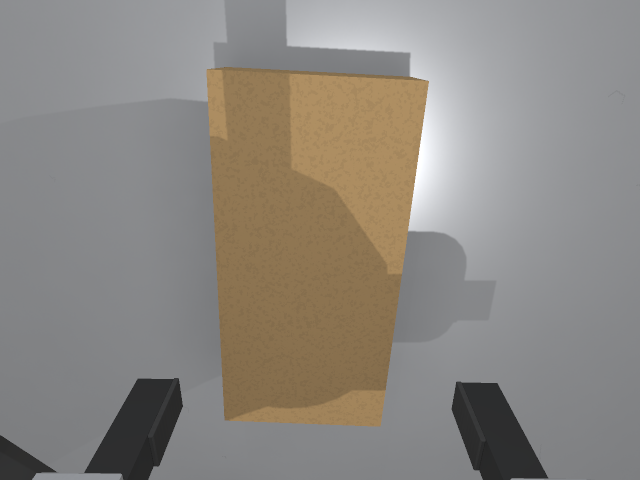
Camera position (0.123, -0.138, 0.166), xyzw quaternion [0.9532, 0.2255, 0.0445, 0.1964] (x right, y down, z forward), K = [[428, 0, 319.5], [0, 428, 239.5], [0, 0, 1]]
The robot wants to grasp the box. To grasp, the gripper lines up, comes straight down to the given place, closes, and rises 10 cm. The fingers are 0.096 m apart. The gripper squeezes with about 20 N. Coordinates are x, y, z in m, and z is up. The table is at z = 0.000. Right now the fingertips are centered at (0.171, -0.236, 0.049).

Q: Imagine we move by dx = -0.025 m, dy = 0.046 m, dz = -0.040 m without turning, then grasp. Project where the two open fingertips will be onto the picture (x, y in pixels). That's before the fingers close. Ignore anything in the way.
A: (190, 213) and (436, 216)

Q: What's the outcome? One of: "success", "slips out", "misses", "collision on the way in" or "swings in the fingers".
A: success

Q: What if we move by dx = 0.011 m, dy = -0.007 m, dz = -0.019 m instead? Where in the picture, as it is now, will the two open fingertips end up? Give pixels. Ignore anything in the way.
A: (216, 378) and (454, 381)

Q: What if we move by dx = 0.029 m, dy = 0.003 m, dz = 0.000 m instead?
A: (261, 414) and (526, 417)

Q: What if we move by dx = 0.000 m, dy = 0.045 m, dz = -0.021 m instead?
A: (239, 264) and (505, 267)

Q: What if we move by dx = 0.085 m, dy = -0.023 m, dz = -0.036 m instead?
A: (355, 433) and (554, 435)
